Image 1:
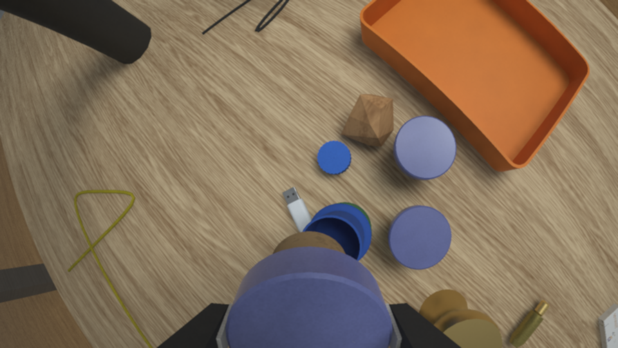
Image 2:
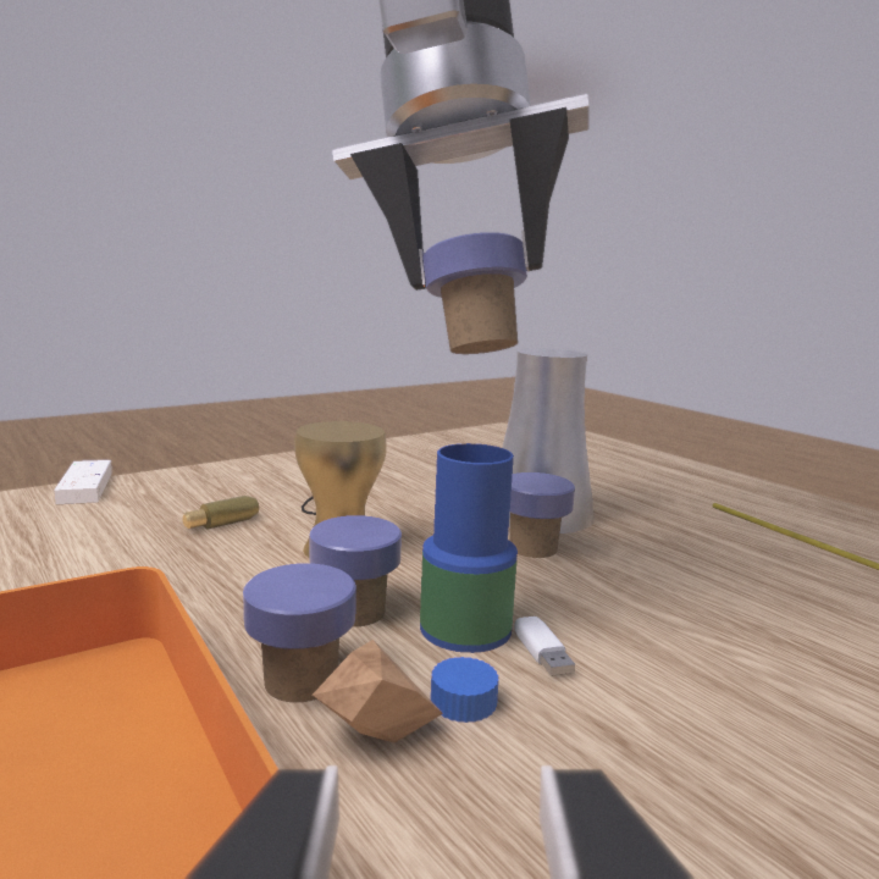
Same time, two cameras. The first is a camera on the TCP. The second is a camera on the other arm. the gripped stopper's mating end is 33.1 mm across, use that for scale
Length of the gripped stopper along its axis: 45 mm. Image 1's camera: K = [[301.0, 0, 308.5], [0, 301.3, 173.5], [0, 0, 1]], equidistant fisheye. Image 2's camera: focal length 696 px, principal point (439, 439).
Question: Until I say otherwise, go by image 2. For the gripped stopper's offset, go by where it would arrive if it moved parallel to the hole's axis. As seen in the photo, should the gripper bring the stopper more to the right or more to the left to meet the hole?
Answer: It should bring it more to the left.
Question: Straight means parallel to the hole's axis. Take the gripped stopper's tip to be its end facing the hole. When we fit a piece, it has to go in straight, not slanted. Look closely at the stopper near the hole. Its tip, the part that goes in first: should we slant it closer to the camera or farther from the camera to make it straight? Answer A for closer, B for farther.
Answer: B
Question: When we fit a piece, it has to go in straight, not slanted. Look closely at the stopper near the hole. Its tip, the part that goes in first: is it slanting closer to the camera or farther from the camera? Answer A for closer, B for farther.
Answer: A
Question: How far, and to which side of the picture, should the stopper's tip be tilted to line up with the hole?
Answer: 10° to the left
